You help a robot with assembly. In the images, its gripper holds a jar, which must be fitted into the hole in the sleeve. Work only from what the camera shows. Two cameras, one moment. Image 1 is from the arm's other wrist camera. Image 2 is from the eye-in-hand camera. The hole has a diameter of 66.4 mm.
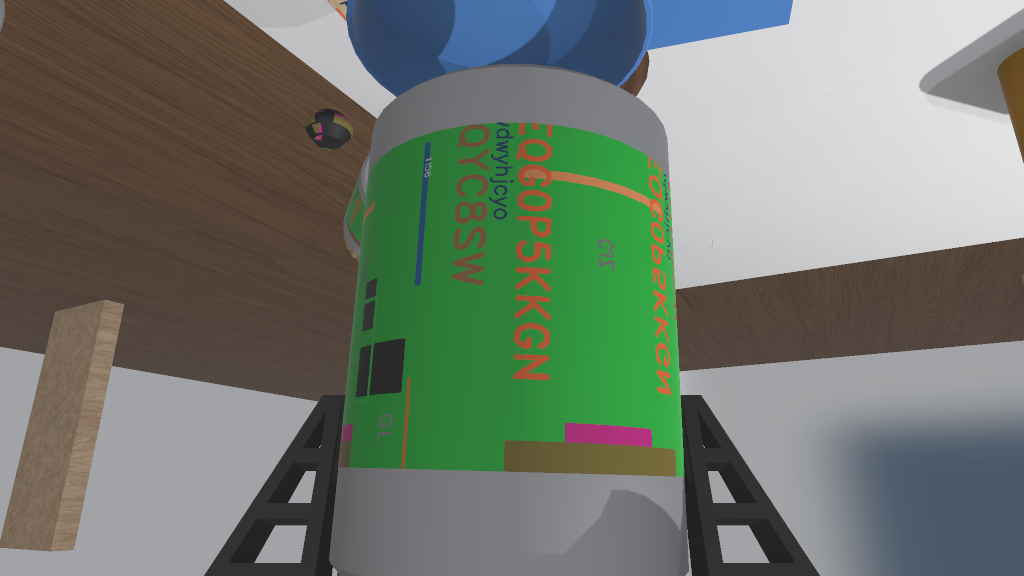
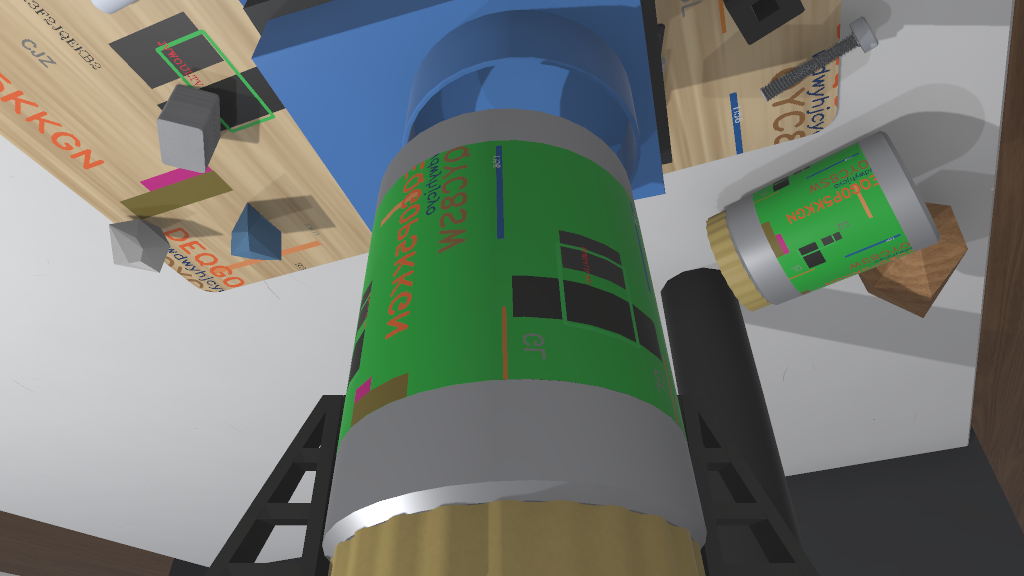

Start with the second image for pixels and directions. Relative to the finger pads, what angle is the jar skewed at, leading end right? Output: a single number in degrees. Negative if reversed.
-2
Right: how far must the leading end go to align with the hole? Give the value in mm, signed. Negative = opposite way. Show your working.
Leading end at [505, 210], hole at [521, 164]
Gap along the axis ≈ 24.2 mm
Pushed straight in, it lands at [506, 149]
Its miss has a component of 15.2 px left
Scale that way ≈ 3.47 px/mm
Offset = 15.2 / 3.47 = 4.4 mm
=> 4.4
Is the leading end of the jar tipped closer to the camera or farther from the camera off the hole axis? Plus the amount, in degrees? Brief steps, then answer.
Leading end at [505, 210]
50 mm back along its center line: [510, 375]
If it were straight, that would be at [504, 379]
The difference has a component of 3.8 px closer to the camera
At about 2.33 px/mm, that's 3.8 / 2.33 = 1.6 mm
Its back end leans asin(1.6 / 50) = 2° that way, so its leading end points farther from the camera
=> 2 degrees farther
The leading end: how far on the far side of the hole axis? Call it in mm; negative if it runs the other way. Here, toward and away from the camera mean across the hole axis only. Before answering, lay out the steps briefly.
The second image: leading end at [505, 210], hole at [521, 164]
The first image: leading end at [519, 148], hole at [500, 43]
Let g be the gap along the axis, d the offset away from the second image's camera, and s the offset to the right in the second image
s ≈ -4.4 mm
In the second image it looks 11.7 mm out along the axis: 0.66 g + 0.75 d + 0.01 s = 11.7
In the first image it looks 22.1 mm out along the axis: 0.77 g - 0.64 d + 0.02 s = 22.1
Solving: g = 24.2 mm, d = -5.6 mm
=> -5.6
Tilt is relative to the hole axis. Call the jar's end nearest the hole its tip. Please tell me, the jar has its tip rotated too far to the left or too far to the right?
Too far to the left.
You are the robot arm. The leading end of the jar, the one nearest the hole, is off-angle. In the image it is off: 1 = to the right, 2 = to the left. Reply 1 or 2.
2
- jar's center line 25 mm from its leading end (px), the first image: [516, 252]
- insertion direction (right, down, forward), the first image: [0.00, -0.95, 0.32]
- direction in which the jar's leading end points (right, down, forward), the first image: [0.03, -0.96, 0.28]
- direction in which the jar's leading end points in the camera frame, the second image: [-0.03, -0.77, 0.63]
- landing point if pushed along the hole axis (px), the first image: [519, 59]
